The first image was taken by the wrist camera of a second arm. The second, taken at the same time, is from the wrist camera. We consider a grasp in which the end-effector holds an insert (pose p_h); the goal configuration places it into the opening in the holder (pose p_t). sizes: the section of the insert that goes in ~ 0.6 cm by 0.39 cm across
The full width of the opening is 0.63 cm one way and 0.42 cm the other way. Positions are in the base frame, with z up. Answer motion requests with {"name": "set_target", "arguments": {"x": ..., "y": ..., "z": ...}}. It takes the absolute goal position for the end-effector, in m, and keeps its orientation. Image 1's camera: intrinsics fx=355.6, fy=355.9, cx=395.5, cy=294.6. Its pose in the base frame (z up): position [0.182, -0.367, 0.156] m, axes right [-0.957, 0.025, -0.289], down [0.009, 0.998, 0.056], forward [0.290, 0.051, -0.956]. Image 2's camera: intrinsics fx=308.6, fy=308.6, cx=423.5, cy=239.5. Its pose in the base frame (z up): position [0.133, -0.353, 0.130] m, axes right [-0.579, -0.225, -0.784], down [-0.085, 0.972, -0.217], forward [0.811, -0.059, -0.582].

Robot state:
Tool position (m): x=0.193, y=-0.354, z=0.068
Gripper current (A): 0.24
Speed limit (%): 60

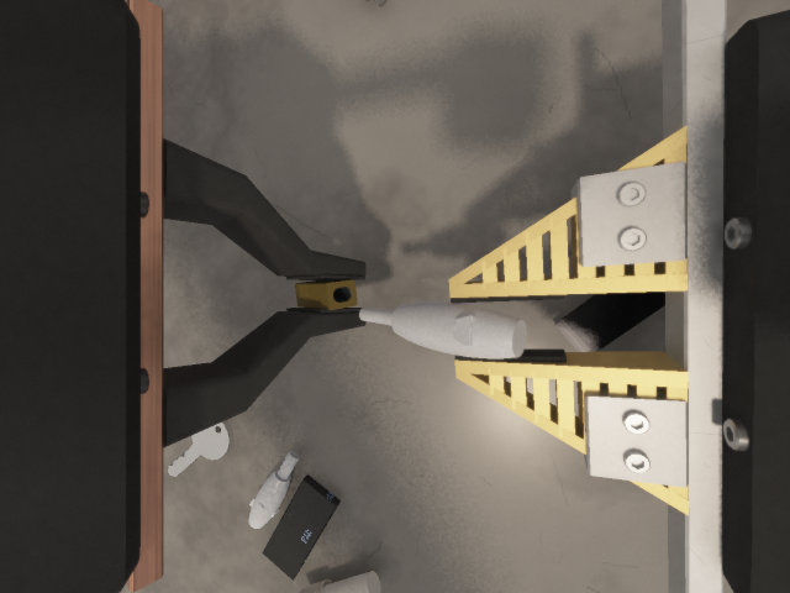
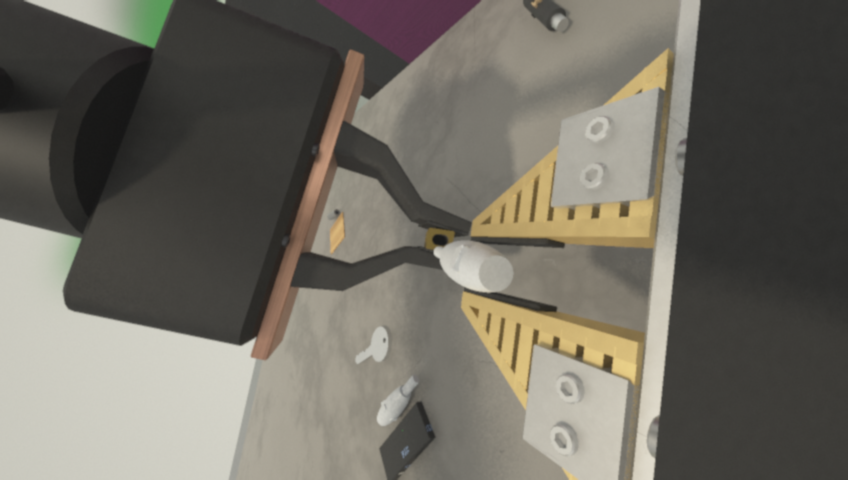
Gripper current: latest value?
0.24 A
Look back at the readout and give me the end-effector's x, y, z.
x=0.193, y=-0.354, z=0.068
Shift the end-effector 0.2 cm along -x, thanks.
{"name": "set_target", "arguments": {"x": 0.191, "y": -0.354, "z": 0.068}}
